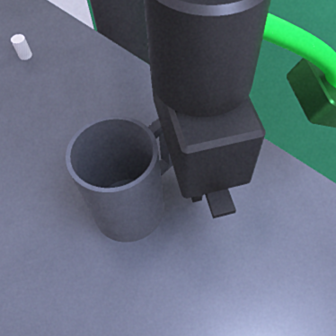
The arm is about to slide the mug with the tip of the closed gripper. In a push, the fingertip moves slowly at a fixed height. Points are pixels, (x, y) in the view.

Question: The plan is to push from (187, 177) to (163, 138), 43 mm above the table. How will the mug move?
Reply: It slides, and turns counterclockwise by about 25° (seen from above).
